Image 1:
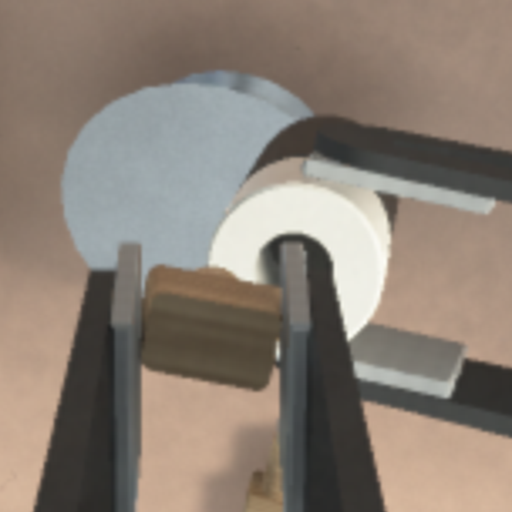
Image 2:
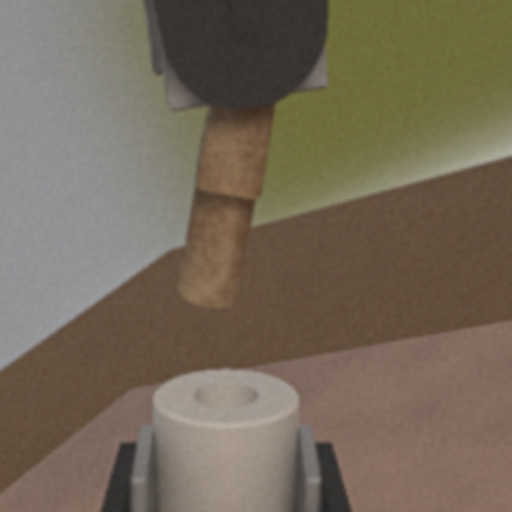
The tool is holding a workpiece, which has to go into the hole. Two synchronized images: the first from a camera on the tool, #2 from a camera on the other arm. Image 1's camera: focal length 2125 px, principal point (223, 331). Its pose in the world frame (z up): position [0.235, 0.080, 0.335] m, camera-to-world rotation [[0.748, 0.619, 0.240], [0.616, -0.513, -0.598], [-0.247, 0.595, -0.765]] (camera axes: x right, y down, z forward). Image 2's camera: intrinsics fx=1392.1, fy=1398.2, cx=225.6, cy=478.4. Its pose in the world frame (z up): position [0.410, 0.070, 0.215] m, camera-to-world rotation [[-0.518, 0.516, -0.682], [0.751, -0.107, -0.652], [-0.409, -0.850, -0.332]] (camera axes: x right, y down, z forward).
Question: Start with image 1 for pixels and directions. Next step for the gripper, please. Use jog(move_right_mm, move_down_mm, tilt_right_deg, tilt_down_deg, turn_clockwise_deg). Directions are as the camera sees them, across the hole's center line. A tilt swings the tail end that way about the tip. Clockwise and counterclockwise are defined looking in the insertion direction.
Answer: jog(7.1, -1.1, -7, 9, 0)
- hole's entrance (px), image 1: (294, 271)
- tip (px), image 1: (211, 304)
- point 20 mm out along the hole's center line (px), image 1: (275, 318)
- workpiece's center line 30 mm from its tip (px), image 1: (210, 333)
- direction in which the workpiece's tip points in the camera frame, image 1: [-0.01, -0.09, 1.00]
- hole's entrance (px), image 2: (226, 395)
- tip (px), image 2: (206, 295)
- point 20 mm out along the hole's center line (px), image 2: (226, 235)
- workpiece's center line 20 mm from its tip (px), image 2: (235, 138)
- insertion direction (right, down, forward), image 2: [0.00, 0.90, 0.44]
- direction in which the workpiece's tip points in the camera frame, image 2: [-0.17, 0.84, 0.51]
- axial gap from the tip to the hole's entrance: 10 mm
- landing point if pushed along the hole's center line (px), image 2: (207, 374)
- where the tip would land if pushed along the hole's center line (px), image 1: (223, 280)
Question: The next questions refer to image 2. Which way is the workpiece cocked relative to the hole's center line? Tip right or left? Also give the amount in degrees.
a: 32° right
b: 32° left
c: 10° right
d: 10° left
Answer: d
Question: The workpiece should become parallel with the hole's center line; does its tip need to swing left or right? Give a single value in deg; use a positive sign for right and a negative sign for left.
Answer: 10
